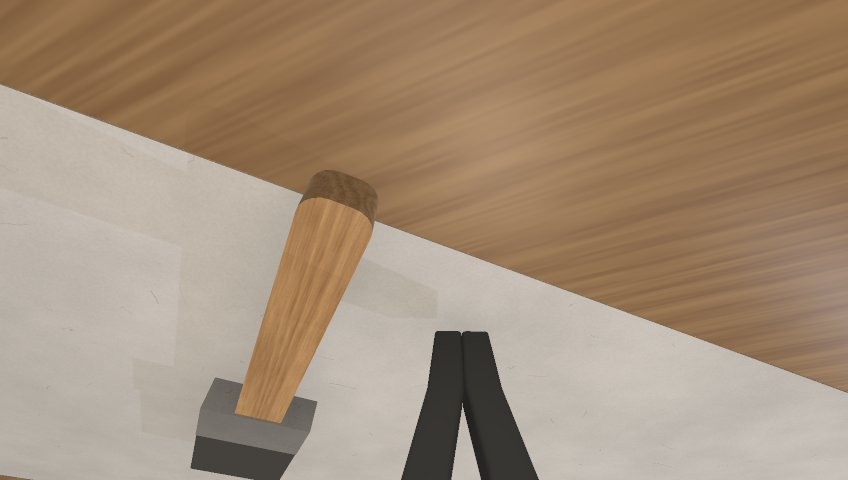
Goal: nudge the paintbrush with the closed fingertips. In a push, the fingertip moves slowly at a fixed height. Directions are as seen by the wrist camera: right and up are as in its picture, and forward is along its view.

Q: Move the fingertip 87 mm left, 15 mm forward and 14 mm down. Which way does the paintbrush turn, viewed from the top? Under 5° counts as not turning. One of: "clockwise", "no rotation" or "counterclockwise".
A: counterclockwise

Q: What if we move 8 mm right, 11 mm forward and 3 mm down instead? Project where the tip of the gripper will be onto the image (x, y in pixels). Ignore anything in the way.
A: [479, 343]

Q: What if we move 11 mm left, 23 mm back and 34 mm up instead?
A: [426, 237]

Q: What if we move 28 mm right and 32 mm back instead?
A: [589, 380]

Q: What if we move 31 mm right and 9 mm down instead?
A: [557, 371]
